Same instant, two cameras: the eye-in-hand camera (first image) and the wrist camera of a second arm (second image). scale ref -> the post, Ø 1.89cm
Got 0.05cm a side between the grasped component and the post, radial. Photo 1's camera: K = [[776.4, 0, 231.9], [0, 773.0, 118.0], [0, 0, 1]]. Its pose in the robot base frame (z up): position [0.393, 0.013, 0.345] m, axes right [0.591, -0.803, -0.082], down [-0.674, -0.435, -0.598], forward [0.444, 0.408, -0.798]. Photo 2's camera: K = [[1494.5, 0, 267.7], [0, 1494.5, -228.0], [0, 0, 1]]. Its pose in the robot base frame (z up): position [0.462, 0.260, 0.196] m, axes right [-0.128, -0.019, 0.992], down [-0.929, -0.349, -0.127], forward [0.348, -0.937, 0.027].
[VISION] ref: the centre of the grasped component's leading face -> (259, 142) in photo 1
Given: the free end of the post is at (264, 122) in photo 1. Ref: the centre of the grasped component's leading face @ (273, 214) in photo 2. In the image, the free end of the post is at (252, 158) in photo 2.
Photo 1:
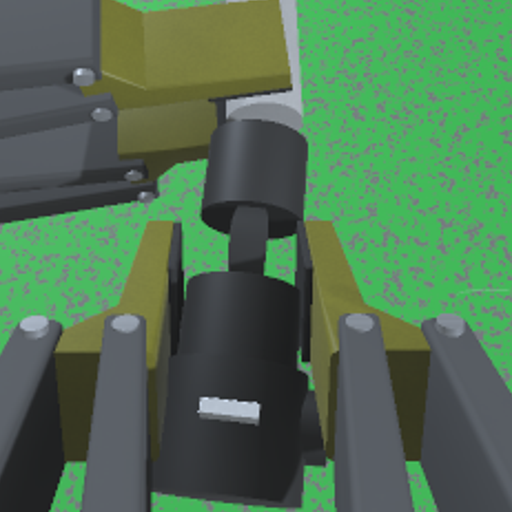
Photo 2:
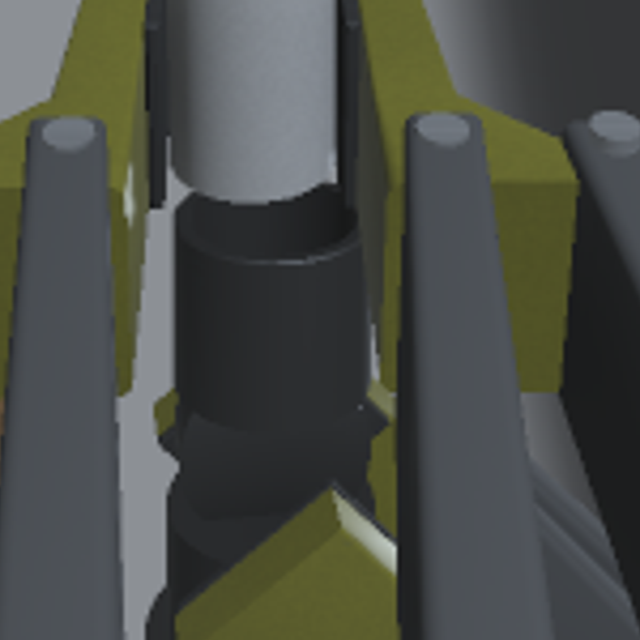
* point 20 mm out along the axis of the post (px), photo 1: (266, 197)
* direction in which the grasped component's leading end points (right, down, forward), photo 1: [0.11, -0.87, 0.48]
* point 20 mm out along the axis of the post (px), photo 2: (254, 309)
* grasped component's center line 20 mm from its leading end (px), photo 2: (271, 375)
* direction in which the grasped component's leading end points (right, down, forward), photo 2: [0.01, -0.99, -0.15]
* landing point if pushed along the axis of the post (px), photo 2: (272, 163)
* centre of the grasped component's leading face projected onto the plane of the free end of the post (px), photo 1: (258, 118)

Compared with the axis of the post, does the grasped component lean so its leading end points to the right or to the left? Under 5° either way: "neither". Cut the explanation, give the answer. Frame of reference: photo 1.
right

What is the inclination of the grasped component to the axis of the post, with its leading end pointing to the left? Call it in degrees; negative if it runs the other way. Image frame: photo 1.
-7

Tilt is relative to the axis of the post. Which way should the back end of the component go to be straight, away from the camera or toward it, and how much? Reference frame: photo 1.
Toward the camera, 2 degrees.

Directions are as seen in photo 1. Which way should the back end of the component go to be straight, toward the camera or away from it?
Toward the camera, by 2°.

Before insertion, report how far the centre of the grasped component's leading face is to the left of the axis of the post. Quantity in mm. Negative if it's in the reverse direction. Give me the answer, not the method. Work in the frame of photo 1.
1.3

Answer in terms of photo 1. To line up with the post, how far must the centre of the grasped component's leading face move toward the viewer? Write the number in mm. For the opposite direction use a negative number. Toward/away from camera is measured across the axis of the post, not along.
-2.2

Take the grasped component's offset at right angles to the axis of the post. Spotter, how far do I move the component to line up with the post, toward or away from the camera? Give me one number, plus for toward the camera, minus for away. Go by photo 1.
-2.2 mm
